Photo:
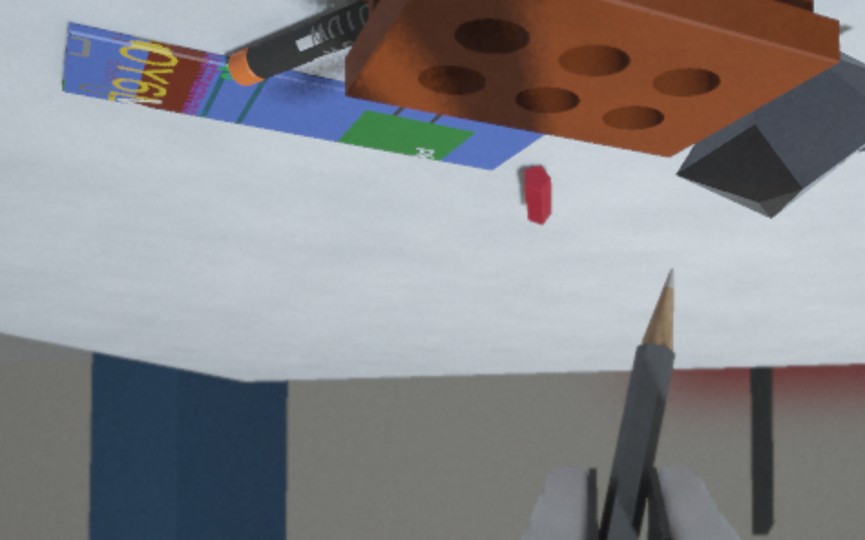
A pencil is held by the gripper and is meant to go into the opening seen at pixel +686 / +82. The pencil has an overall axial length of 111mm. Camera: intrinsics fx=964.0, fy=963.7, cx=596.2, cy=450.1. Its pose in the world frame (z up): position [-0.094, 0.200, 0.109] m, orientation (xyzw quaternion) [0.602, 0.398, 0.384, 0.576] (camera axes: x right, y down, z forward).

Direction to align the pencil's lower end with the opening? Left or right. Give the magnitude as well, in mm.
2.7 mm right
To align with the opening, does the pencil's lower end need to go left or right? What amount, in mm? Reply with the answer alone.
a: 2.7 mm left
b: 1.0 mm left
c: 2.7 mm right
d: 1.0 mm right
c
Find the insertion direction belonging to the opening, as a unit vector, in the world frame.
[0.00, 0.00, -1.00]
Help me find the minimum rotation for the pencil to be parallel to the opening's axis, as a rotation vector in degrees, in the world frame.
[-7, 13, 0]
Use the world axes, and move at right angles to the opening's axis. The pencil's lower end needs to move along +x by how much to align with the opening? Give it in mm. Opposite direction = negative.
-15.3
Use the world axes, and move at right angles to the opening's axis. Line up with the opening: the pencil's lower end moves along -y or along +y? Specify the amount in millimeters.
7.7 mm +y
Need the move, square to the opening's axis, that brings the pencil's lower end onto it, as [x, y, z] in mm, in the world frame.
[-15.3, 7.7, 0.0]
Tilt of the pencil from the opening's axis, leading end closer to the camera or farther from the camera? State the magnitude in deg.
10 degrees farther
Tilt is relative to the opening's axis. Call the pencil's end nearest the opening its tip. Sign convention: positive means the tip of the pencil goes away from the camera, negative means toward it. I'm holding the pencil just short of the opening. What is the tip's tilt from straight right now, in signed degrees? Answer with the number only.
10
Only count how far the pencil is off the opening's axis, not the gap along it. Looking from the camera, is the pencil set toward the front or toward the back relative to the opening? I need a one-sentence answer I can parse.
It is set toward the back.
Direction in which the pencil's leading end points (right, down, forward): [0.20, -0.96, 0.20]
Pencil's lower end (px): (672, 269)
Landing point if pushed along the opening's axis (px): (671, 122)
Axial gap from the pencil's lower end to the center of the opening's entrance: 27.4 mm
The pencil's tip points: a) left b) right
b
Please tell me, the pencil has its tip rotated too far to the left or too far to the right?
Too far to the right.
